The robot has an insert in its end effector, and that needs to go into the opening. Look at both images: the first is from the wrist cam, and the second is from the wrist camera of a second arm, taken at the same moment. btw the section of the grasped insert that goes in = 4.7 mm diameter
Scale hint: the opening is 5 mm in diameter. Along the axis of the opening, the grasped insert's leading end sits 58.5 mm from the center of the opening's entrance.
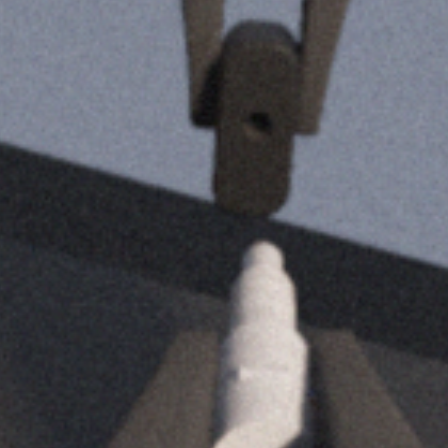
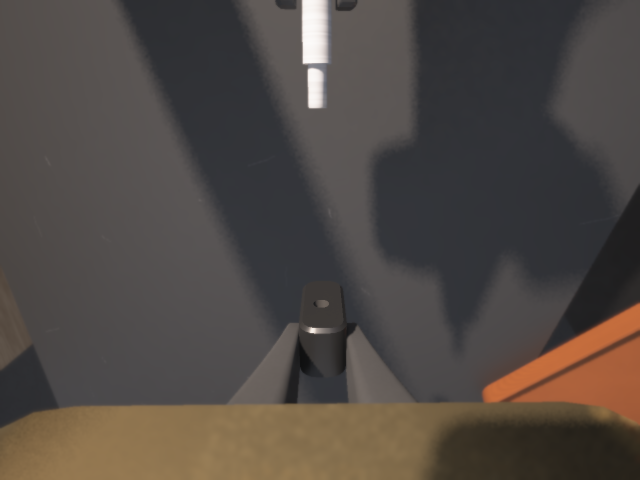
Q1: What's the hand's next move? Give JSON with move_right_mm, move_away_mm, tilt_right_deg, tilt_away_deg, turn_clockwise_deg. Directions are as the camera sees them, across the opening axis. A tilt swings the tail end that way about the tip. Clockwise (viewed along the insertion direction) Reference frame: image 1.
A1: {"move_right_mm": -0.9, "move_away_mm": 2.1, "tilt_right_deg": 0, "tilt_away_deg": 3, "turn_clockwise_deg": 0}
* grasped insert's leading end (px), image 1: [262, 260]
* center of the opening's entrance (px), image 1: [258, 125]
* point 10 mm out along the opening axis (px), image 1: [258, 145]
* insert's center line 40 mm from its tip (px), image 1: [263, 431]
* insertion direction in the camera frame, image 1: [-0.03, -0.25, 0.97]
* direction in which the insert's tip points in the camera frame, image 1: [-0.04, -0.21, 0.98]
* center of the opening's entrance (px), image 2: [321, 303]
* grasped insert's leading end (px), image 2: [317, 107]
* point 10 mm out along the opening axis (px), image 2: [321, 274]
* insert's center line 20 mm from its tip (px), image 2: [317, 18]
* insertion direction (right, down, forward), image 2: [-0.01, 0.95, 0.33]
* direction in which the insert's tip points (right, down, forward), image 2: [0.00, 0.93, 0.37]
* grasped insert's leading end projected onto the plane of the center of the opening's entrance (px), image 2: [318, 307]
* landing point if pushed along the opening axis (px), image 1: [263, 114]

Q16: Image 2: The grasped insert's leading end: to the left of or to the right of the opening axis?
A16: left
